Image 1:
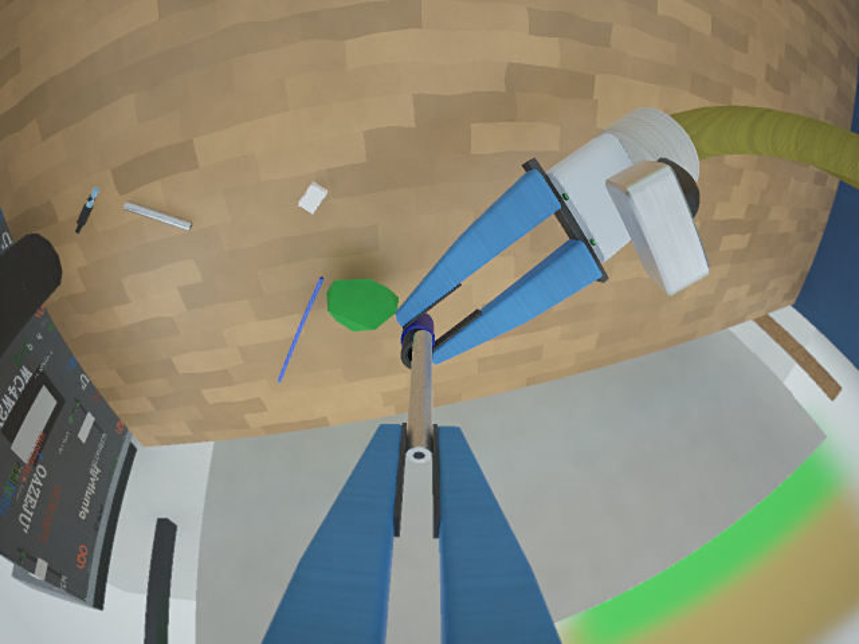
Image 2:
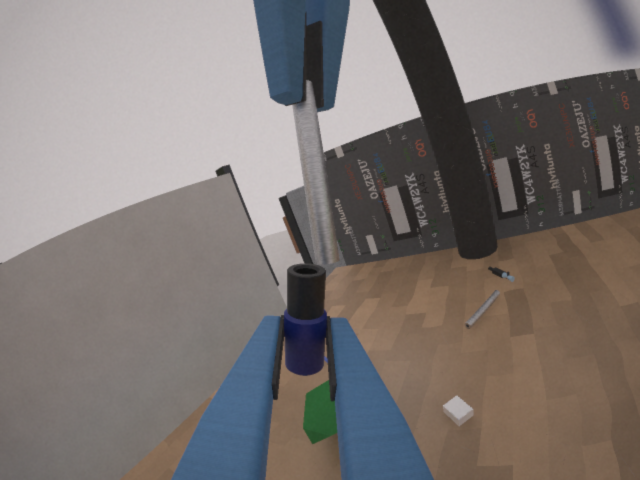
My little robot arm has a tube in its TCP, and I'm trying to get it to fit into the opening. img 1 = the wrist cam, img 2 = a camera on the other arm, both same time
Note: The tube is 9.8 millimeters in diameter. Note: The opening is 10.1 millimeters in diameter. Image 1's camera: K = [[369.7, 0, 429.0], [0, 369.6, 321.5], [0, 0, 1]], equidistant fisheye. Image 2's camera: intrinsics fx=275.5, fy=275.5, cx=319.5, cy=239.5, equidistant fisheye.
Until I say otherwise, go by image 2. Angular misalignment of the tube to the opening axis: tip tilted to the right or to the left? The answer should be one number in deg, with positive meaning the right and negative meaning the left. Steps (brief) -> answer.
Tip at x=327, y=261
50 mm back along its center line: x=309, y=140
If it were straight, that would be at x=333, y=135
The difference has a component of 24.0 px to the left
At about 2.55 px/mm, that's 24.0 / 2.55 = 9.4 mm
Its tail end leans asin(9.4 / 50) = 11° that way, so its tip points to the right
=> 11

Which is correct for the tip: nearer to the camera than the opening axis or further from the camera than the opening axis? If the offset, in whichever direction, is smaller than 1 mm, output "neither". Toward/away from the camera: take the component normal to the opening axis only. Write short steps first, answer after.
Image 2: tip at x=327, y=261, opening at x=306, y=269
Image 1: tip at x=422, y=338, opening at x=416, y=356
Let g be the gap along the axis, d the offset away from image 2's camera, and s the offset to the right in image 2
s ≈ 8.9 mm
In image 2 it looks 3.4 mm out along the axis: 0.94 g + 0.35 d - 0.01 s = 3.4
In image 1 it looks 2.5 mm across the axis (right is positive): -0.78 d - 0.63 s = 2.5
Solving: g = 7.6 mm, d = -10.4 mm
=> Nearer

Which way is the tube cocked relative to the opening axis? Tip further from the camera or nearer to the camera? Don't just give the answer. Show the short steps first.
If it were straight, the tube would be seen about 71° from end-on
It's seen about 79° from end-on
Its tail end leans 79 - 71 = 8° further from the camera, so its tip points nearer to the camera
=> Nearer
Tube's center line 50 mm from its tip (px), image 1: x=420, y=406
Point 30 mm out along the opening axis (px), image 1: x=414, y=380
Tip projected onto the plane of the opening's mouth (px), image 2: x=326, y=279
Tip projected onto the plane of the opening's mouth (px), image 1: x=423, y=333

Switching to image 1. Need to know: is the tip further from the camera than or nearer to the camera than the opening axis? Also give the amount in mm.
Nearer, 13.5 mm

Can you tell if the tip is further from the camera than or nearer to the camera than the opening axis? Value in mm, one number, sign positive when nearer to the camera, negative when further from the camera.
13.5
